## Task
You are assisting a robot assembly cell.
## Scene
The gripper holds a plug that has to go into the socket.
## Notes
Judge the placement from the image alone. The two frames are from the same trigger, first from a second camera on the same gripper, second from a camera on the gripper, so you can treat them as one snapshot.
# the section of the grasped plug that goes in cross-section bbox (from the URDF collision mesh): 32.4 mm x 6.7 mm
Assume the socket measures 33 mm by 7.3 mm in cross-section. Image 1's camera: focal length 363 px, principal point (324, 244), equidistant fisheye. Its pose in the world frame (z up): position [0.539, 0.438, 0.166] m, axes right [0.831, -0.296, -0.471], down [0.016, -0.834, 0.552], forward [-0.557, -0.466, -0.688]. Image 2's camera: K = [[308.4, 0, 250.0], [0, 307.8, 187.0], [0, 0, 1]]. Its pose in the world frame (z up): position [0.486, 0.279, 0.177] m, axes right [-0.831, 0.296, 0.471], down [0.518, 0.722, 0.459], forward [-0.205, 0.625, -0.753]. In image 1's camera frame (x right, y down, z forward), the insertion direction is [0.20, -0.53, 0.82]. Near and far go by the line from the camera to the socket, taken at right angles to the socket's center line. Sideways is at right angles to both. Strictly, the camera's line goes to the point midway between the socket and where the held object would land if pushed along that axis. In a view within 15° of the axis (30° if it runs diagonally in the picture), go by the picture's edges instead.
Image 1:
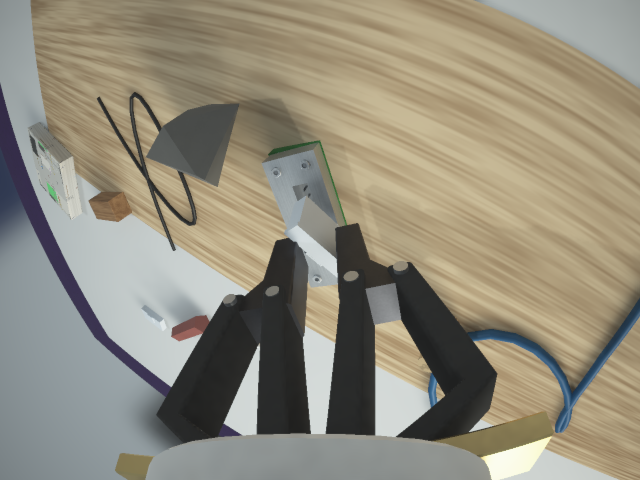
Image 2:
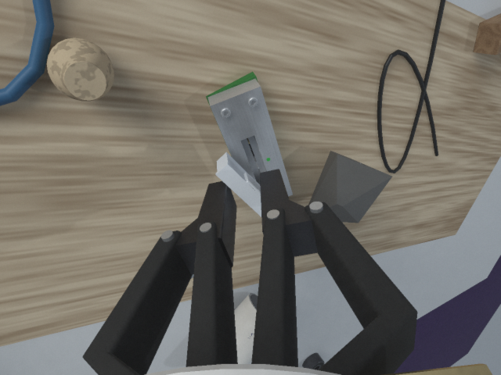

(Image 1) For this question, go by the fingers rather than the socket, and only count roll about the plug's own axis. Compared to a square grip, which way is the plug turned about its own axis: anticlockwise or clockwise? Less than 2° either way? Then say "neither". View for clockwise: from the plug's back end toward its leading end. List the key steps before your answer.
Across its leading end, its midline runs from (300, 198) to (350, 244)
Square in the fingers, that would run from (317, 192) to (335, 249)
So it's rolled about 28° anticlockwise
Final answer: anticlockwise
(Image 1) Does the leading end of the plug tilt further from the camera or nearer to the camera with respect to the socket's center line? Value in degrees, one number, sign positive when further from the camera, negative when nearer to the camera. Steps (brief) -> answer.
Leading end at (326, 222)
10 mm back along its center line: (324, 239)
If it were straight, that would be at (321, 234)
The difference has a component of 3.5 px further from the camera
At about 2.06 px/mm, that's 3.5 / 2.06 = 1.7 mm
Its back end leans asin(1.7 / 10) = 10° that way, so its leading end points nearer to the camera
Final answer: -10
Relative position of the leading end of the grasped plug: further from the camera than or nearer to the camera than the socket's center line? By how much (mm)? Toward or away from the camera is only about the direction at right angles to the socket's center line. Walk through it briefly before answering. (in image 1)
Image 1: leading end at (326, 222), socket at (311, 217)
Image 2: leading end at (243, 177), socket at (256, 163)
Let g be the gap along the axis, d the offset away from image 1's camera, and s the offset to the right in image 1
s ≈ 7.1 mm
In image 1 it looks -0.8 mm out along the axis: 0.52 g + 0.85 d - 0.04 s = -0.8
In image 2 it looks 4.2 mm out along the axis: 0.57 g - 0.62 d - 0.54 s = 4.2
Solving: g = 8.1 mm, d = -5.5 mm
Final answer: nearer, 5.5 mm
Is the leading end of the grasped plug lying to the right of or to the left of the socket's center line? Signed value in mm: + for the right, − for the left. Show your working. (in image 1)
Leading end at (326, 222), socket at (311, 217)
Gap along the axis ≈ 8.0 mm
Pushed straight in, it lands at (330, 214)
Its miss has a component of 15.9 px to the right
Scale that way ≈ 2.23 px/mm
Offset = 15.9 / 2.23 = 7.1 mm
Final answer: 7.1
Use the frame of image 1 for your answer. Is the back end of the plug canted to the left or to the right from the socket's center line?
right
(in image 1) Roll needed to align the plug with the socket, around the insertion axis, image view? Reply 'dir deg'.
cw 22
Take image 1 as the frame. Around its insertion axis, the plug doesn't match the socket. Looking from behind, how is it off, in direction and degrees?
Counter-clockwise by 22°
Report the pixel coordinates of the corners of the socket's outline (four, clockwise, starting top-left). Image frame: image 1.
(292, 186), (307, 182), (329, 246), (315, 248)
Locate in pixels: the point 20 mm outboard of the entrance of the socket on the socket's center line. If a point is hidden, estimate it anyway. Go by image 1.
(300, 240)
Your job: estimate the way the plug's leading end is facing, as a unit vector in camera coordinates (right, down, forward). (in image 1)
[0.12, -0.71, 0.70]
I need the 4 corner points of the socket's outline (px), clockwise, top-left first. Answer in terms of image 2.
(240, 140), (254, 135), (271, 183), (259, 188)
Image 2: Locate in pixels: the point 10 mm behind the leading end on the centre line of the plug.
(245, 185)
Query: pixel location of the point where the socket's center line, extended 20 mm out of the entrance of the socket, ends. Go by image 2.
(265, 185)
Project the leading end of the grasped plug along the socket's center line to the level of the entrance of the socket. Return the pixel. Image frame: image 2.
(240, 169)
